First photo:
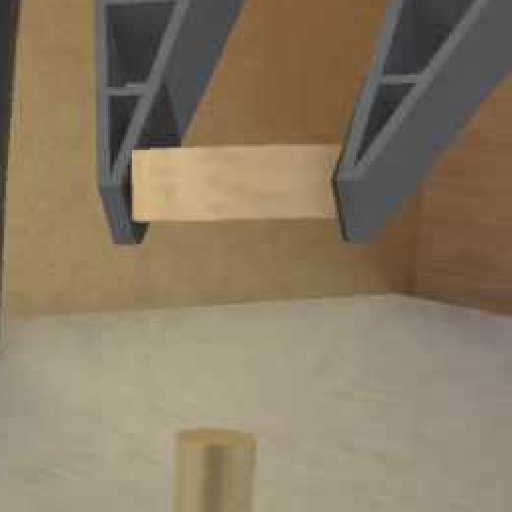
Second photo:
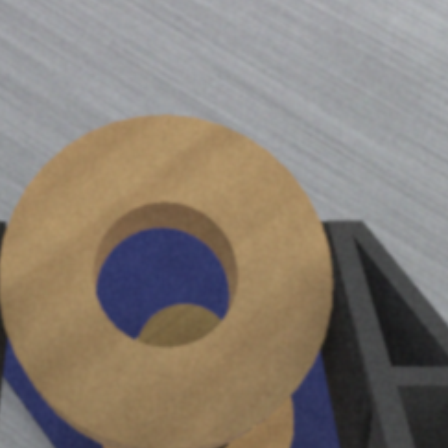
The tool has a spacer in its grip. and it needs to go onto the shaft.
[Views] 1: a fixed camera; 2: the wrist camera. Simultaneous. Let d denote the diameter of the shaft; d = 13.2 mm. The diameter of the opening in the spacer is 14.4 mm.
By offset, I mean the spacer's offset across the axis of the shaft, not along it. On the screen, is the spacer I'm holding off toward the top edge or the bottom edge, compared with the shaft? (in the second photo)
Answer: bottom

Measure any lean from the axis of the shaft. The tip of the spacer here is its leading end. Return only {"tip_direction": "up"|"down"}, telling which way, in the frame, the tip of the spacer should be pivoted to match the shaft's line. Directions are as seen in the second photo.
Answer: {"tip_direction": "down"}

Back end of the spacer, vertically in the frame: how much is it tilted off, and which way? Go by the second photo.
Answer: 4°, down

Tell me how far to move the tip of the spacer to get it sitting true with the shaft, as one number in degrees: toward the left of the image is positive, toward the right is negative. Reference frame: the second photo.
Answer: -5°

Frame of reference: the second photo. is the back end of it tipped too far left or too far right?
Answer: right

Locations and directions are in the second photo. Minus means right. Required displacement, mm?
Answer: -1.2 mm
